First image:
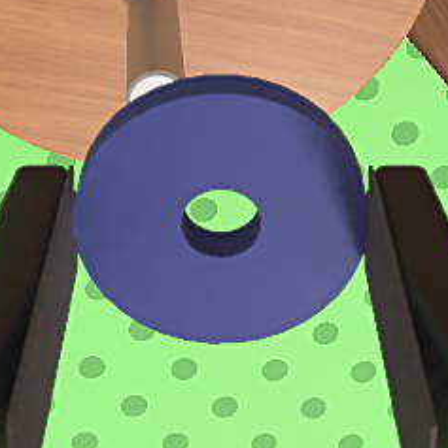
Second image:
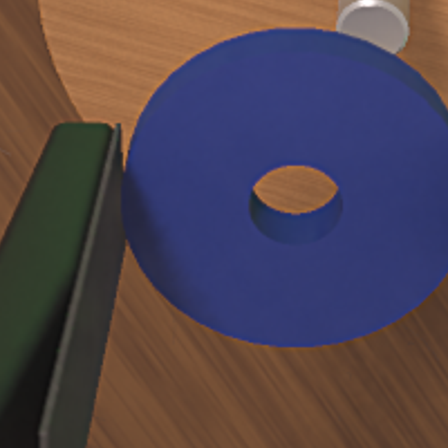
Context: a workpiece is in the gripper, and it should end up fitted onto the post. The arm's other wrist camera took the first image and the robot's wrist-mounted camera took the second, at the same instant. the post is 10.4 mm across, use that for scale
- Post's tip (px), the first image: (156, 100)
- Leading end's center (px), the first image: (221, 198)
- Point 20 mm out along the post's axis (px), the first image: (160, 172)
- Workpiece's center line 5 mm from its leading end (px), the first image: (221, 223)
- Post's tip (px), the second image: (372, 33)
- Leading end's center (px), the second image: (295, 175)
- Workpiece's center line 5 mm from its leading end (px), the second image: (295, 204)
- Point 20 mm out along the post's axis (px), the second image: (368, 124)
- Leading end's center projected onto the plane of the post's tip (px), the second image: (313, 37)
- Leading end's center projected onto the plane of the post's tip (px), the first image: (206, 91)
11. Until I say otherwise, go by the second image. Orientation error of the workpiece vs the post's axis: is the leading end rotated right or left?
Left
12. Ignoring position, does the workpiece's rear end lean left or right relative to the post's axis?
Right
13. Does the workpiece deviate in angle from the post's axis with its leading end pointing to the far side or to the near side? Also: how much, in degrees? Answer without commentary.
Far side, 2°
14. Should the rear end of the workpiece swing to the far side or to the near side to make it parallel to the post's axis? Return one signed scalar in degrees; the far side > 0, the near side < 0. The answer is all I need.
2
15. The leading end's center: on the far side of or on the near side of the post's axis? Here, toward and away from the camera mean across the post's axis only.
Far side
